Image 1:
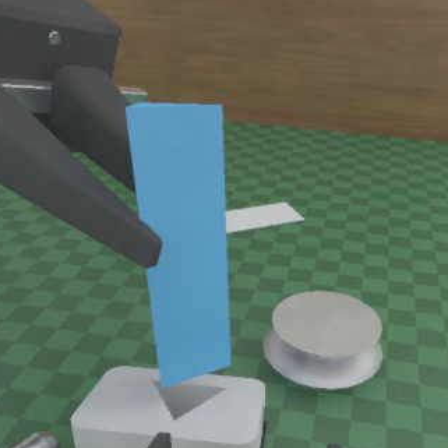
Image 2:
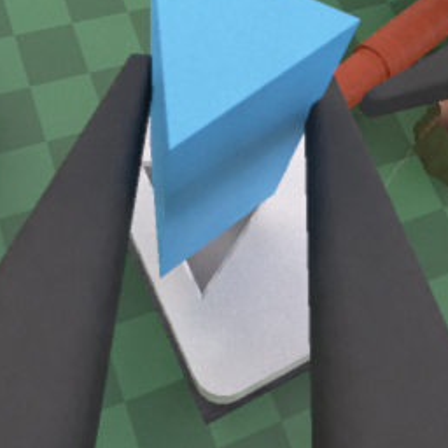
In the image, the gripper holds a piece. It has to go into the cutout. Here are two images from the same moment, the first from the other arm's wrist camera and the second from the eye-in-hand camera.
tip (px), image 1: [186, 367]
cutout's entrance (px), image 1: [185, 393]
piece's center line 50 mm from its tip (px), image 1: [176, 249]
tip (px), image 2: [194, 201]
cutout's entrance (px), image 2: [207, 208]
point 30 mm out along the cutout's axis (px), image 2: [207, 171]
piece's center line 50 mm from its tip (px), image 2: [208, 133]
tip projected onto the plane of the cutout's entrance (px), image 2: [195, 214]
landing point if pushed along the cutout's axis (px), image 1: [187, 389]
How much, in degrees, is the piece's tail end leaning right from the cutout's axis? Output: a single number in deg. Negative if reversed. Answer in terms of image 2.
3.6
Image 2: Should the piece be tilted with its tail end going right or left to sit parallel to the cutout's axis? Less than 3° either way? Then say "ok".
left
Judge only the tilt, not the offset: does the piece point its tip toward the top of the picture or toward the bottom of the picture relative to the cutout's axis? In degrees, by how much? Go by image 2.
up, 1.2°
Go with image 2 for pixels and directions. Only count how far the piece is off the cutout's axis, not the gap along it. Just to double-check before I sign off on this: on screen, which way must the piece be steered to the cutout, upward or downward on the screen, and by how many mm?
Upward, 1 mm
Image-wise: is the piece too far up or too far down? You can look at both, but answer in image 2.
Too far down
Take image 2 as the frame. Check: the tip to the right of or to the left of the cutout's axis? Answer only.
left
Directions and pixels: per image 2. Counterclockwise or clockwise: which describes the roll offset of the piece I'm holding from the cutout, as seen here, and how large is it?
Clockwise, 19.7°.
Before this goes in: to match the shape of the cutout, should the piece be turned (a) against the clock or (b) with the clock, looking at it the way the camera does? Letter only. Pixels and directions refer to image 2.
a
